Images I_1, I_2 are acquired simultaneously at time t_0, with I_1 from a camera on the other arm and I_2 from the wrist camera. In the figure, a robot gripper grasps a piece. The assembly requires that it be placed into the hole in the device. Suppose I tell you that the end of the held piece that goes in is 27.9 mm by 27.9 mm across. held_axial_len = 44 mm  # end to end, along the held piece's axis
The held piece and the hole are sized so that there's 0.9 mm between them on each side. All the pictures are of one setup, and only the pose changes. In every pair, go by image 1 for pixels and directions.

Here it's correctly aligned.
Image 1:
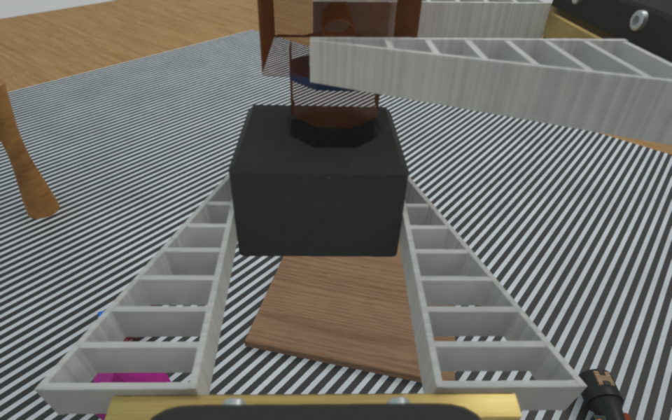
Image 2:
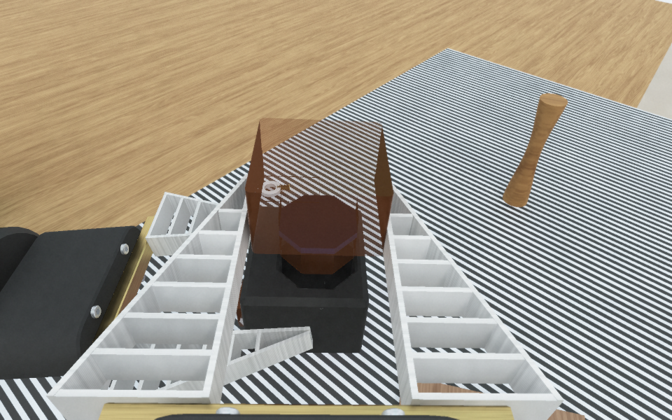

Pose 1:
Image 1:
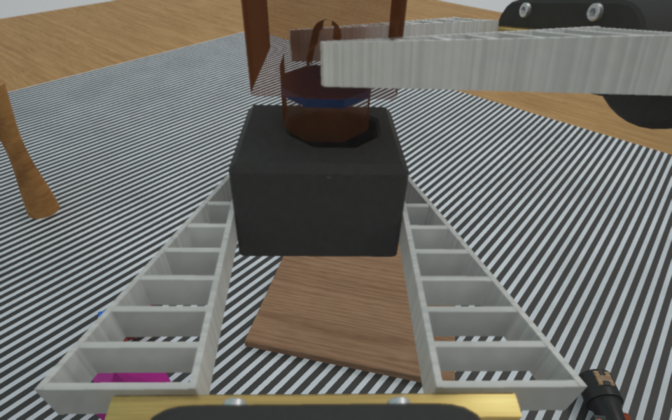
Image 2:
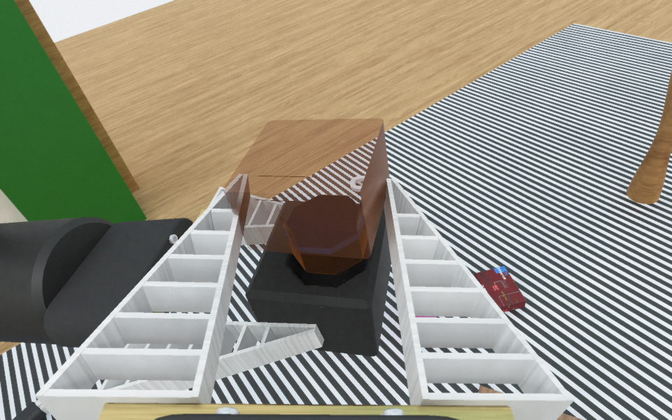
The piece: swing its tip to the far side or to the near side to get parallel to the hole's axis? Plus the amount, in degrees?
Near side, 2°

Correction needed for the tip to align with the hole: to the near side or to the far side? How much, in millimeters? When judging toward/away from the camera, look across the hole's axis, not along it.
Near side, 0.6 mm

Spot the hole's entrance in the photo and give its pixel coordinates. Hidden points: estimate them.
(333, 125)

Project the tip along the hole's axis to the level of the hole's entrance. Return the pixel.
(326, 124)

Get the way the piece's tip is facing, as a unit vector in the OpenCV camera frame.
[-0.02, 0.79, 0.61]

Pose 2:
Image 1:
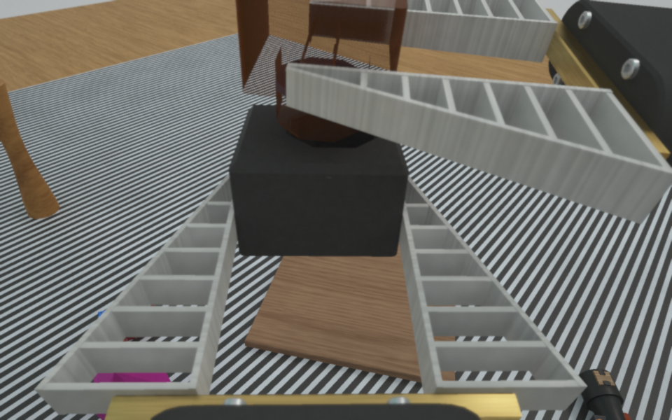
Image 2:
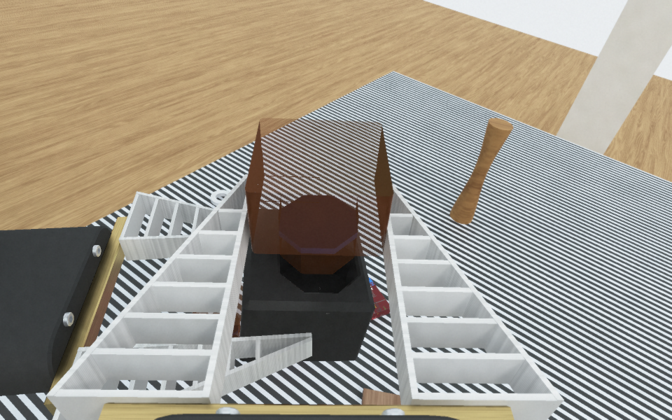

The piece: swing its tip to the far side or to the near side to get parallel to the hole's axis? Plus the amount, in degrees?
Near side, 7°

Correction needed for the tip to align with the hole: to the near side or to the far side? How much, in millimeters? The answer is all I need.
Far side, 0.6 mm

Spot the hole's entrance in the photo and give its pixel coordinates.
(333, 125)

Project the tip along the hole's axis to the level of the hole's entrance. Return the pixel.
(320, 126)

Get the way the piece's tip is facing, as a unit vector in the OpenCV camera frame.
[-0.07, 0.73, 0.68]
